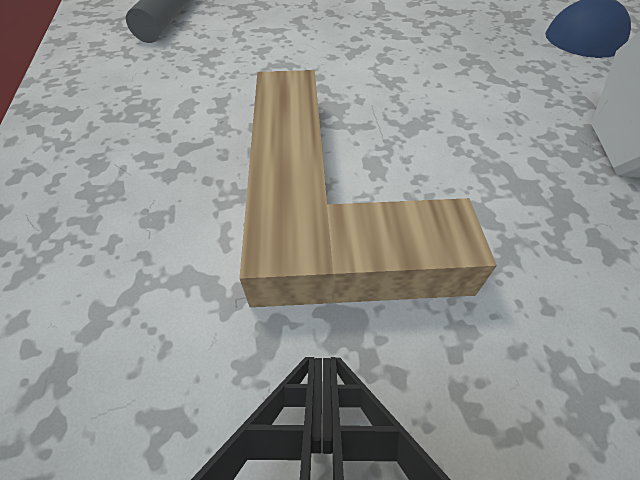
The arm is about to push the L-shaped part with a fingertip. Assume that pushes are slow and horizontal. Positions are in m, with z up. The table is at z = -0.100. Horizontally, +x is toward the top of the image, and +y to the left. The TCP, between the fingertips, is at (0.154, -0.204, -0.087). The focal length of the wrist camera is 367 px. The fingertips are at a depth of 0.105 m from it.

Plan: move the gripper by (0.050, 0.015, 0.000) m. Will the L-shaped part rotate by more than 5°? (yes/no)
yes
